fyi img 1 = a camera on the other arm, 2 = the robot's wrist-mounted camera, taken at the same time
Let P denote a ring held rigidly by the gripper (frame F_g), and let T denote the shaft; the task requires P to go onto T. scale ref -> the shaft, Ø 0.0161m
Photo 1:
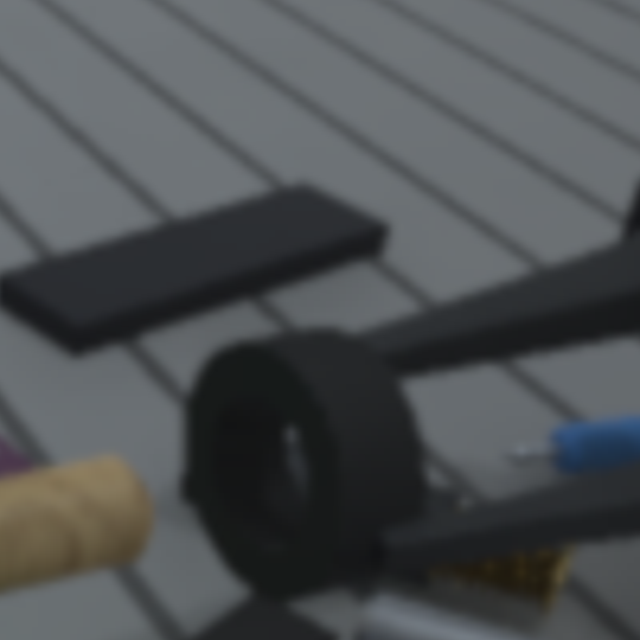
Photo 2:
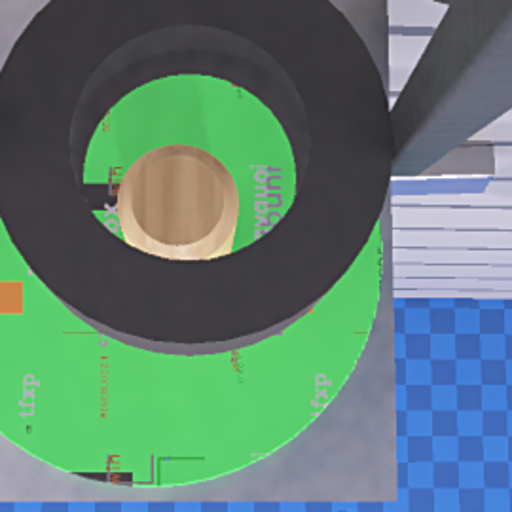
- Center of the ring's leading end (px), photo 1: (257, 473)
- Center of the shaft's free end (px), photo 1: (130, 506)
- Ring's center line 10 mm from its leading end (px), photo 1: (312, 460)
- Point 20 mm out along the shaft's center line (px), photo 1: (244, 480)
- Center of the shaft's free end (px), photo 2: (177, 200)
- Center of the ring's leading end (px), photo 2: (189, 177)
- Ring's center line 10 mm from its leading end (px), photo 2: (189, 152)
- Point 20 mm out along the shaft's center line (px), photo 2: (175, 159)
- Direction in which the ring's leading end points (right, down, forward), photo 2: [0.00, 0.10, 1.00]
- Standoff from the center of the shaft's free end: 20.6 mm
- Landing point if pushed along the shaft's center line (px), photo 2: (190, 217)
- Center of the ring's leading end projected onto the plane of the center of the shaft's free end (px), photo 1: (138, 500)
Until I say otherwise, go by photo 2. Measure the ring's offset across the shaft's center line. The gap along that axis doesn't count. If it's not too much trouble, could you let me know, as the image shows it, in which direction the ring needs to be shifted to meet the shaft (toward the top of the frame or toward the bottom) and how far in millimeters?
Toward the top of the frame, 2.2 mm
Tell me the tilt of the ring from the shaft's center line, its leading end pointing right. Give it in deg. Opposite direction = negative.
-0.2
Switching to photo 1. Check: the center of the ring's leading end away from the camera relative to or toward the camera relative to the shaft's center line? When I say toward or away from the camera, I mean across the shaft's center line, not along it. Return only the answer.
Toward
